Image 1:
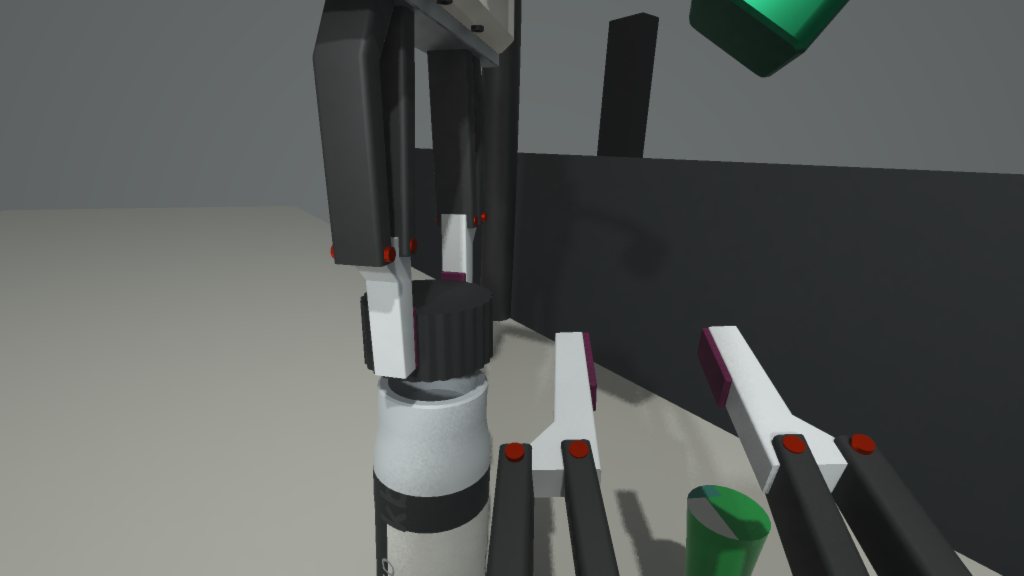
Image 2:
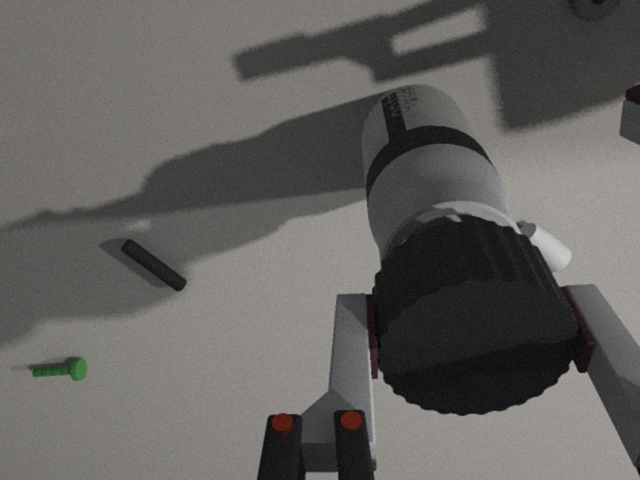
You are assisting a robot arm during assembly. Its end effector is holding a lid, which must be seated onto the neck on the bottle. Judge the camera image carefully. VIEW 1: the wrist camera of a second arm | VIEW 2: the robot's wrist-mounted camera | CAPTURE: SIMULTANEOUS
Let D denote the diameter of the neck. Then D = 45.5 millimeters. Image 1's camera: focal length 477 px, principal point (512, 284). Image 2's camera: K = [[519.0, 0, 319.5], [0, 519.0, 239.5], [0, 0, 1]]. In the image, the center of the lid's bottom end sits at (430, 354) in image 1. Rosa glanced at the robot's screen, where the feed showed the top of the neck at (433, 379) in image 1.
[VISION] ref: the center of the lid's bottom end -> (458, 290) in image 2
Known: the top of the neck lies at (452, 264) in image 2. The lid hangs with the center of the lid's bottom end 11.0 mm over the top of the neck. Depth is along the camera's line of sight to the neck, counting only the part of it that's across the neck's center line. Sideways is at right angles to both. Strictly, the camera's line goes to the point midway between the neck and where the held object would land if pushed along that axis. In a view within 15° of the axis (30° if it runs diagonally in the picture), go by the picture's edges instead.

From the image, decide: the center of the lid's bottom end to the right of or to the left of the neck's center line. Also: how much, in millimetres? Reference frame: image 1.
1.5 mm left

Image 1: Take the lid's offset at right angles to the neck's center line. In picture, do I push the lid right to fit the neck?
Yes

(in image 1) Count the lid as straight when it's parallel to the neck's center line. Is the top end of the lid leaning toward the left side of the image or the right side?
Left side

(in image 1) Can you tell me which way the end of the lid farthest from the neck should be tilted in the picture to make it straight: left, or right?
Right

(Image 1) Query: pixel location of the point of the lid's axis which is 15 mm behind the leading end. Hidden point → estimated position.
(428, 319)

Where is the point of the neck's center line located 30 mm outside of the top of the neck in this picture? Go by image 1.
(434, 311)

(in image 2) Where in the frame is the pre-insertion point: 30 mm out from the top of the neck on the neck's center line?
(472, 330)

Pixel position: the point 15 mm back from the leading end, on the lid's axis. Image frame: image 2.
(468, 326)

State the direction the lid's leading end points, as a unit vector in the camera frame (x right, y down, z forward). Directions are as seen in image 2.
[0.03, -0.58, 0.81]

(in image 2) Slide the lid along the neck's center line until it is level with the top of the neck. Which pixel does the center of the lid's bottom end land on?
(451, 269)

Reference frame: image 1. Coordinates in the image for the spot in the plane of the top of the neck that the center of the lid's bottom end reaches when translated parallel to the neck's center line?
(429, 378)

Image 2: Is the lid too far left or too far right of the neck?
left
